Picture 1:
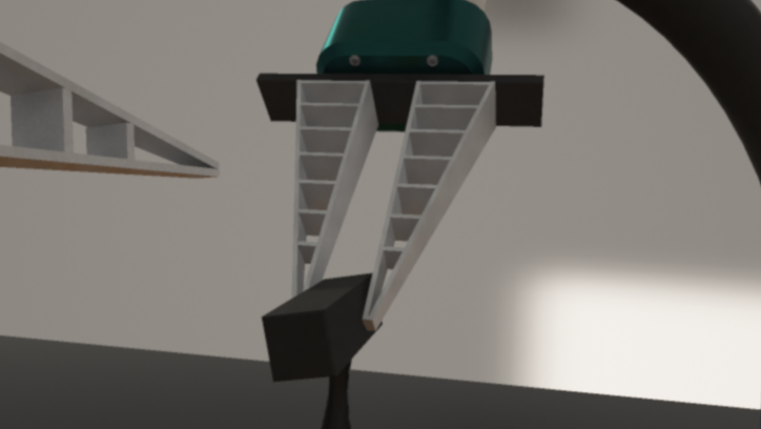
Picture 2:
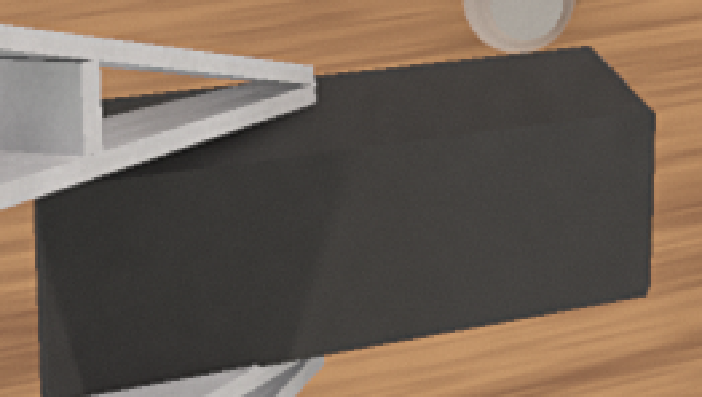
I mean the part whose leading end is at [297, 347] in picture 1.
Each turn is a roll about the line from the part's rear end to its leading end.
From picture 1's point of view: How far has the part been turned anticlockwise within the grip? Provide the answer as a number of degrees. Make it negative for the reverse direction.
11

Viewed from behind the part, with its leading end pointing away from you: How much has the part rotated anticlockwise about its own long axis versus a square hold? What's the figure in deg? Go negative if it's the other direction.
-11

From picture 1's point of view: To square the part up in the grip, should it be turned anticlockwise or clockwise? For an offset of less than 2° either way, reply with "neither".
Clockwise
